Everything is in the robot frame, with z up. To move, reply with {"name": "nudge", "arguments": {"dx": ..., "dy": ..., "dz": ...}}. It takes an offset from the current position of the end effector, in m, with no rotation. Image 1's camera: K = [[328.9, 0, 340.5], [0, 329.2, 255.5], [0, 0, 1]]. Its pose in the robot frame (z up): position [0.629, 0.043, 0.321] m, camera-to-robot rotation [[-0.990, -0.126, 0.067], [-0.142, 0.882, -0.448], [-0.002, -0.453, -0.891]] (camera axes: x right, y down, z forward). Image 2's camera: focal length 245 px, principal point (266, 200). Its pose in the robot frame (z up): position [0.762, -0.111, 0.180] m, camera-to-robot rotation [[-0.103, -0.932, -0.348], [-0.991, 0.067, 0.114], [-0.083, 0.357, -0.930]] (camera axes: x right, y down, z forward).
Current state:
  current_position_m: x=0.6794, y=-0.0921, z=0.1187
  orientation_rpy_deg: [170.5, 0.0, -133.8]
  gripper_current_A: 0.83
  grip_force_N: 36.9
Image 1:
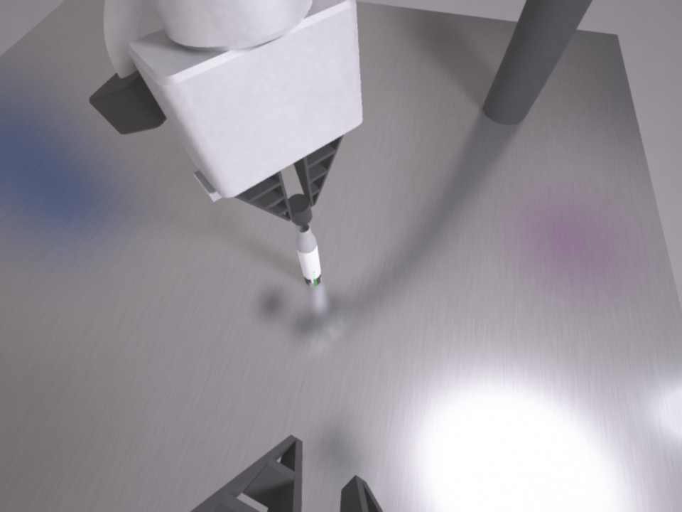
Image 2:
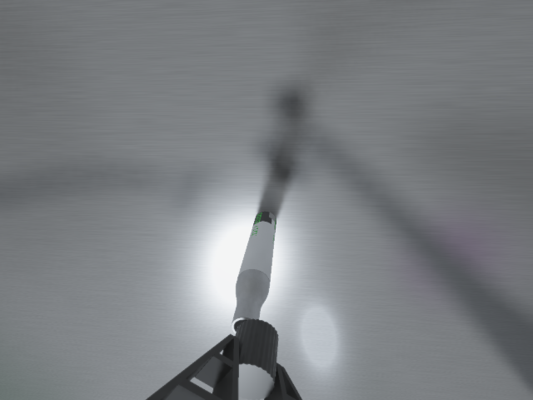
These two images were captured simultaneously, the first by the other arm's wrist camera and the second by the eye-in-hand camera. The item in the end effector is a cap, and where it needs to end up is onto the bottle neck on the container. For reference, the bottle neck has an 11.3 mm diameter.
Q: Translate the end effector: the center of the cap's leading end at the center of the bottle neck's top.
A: {"name": "nudge", "arguments": {"dx": -0.0017, "dy": 0.0062, "dz": -0.0052}}
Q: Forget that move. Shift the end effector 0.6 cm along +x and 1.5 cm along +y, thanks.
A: {"name": "nudge", "arguments": {"dx": 0.0060, "dy": 0.0150, "dz": 0.0000}}
